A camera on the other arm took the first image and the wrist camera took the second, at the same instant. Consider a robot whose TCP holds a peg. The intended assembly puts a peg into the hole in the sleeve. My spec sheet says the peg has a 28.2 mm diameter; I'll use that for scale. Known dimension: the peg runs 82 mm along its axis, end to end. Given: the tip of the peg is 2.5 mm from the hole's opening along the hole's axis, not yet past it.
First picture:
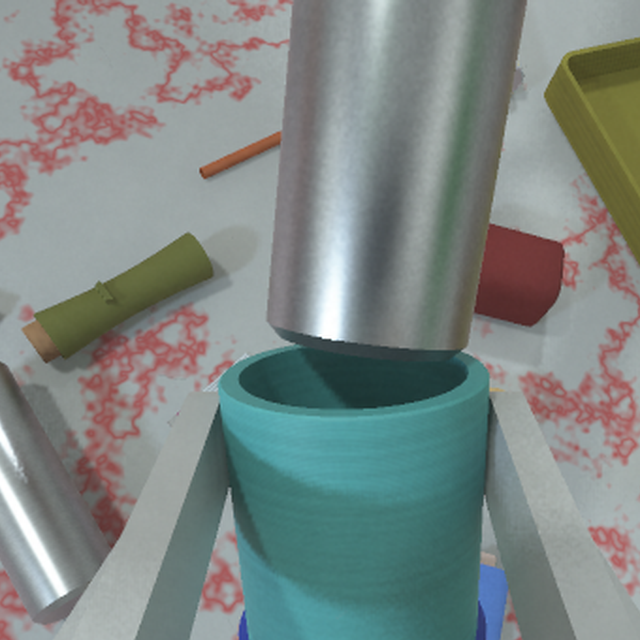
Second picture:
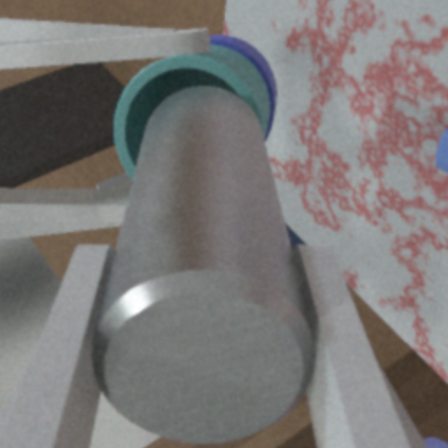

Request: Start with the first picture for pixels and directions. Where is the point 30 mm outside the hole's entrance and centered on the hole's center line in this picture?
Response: (344, 125)
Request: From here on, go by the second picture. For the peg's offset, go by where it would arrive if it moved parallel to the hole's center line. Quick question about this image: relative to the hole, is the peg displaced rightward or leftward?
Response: It's displaced rightward.
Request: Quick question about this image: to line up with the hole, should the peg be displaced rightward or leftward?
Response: It should be displaced leftward.
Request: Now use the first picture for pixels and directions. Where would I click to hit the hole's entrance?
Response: (353, 370)
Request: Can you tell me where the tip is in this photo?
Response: (365, 344)
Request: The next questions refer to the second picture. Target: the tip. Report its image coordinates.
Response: (203, 144)
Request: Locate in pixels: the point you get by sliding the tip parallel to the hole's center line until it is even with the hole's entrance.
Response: (204, 142)
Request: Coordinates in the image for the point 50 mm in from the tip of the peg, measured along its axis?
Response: (203, 248)
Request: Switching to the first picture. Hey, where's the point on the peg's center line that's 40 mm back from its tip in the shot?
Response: (406, 21)
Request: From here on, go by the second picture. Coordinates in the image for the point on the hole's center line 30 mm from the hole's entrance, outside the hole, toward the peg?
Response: (163, 165)
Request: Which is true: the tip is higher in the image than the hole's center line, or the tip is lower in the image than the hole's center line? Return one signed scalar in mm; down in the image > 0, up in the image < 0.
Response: 1.4
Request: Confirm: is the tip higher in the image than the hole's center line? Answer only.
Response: No
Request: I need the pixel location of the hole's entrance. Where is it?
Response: (187, 136)
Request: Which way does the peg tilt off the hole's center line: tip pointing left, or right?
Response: Left
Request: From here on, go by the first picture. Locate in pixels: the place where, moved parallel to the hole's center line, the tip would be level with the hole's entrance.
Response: (365, 361)
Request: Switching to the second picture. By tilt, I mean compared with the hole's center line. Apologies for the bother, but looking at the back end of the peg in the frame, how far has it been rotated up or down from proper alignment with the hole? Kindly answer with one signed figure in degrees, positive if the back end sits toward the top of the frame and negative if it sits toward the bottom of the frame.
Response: -8°
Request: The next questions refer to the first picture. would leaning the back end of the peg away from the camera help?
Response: no
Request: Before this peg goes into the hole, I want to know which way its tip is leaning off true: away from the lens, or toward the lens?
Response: Toward the lens
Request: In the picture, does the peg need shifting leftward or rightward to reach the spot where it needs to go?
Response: It needs shifting leftward.
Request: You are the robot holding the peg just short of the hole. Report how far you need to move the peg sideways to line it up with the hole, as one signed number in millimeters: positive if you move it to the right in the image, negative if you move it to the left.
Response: -1.8 mm
